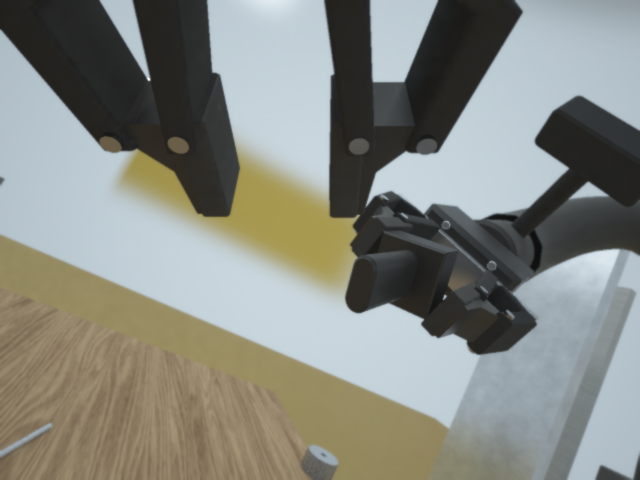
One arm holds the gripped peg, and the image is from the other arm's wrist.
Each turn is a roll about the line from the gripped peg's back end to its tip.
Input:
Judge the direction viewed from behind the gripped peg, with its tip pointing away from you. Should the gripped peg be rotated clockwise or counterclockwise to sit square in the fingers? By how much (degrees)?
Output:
Counterclockwise, 24°
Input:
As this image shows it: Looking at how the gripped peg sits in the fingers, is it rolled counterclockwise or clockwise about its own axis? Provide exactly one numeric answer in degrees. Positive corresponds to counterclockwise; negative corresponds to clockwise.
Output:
24
